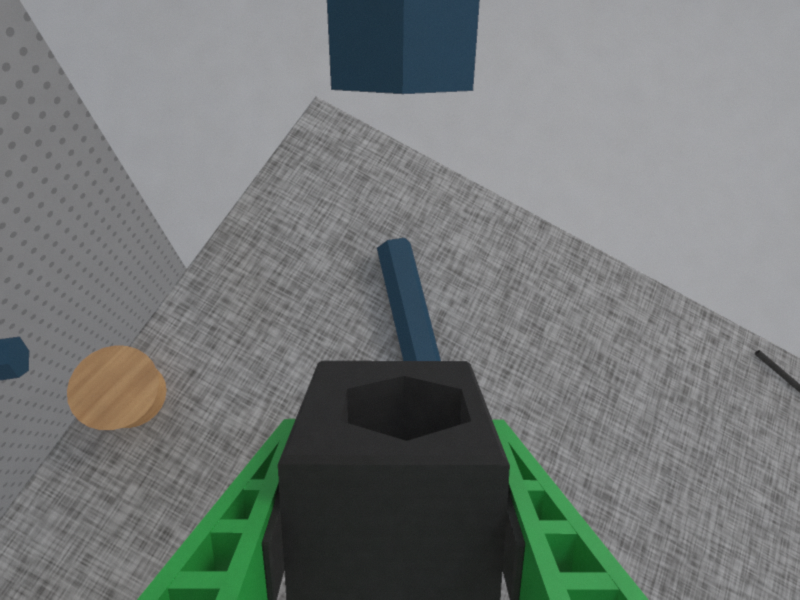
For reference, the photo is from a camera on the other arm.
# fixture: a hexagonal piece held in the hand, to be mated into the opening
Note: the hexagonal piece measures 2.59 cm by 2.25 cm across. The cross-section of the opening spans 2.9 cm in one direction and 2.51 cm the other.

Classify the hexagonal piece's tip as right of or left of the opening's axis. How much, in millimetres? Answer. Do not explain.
left, 1.1 mm
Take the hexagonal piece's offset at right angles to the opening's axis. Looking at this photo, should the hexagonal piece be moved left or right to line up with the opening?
It should be moved right.
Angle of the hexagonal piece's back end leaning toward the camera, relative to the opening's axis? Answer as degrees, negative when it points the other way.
+12
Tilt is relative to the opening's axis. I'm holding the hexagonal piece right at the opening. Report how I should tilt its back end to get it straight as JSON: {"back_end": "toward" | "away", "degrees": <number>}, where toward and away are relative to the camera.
{"back_end": "away", "degrees": 12}
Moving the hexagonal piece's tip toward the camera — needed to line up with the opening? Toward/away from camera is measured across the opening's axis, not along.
no
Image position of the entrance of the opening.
(405, 403)
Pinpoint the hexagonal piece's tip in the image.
(401, 87)
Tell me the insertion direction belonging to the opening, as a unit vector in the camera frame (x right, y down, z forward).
[0.00, 0.97, 0.26]
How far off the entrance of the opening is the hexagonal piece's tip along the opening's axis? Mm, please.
60.0 mm
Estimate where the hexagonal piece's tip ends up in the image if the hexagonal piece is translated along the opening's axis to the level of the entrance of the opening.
(399, 410)
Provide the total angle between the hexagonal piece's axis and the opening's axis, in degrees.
13 deg
